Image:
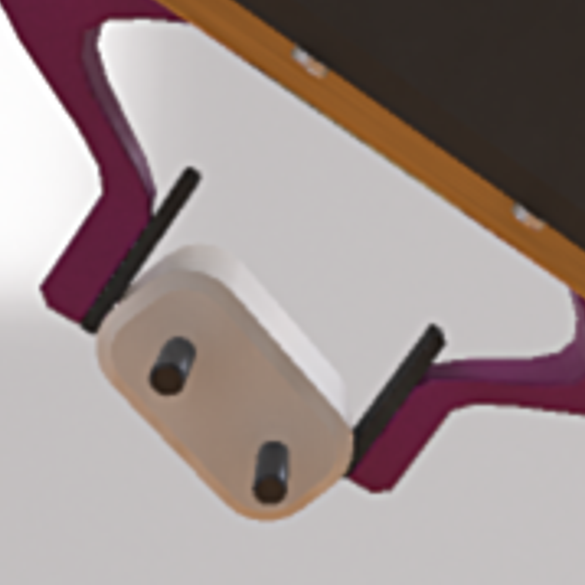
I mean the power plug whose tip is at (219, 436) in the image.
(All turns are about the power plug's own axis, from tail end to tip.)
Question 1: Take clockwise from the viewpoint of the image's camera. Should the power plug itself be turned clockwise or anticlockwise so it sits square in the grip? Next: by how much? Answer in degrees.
17 deg anticlockwise
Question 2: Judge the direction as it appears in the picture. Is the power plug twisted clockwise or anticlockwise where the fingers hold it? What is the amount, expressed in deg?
17 deg clockwise
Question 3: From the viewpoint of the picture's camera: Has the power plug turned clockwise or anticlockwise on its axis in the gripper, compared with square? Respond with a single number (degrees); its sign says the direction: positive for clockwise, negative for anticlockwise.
17
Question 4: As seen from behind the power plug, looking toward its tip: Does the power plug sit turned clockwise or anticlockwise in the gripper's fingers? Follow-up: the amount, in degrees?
17 deg anticlockwise
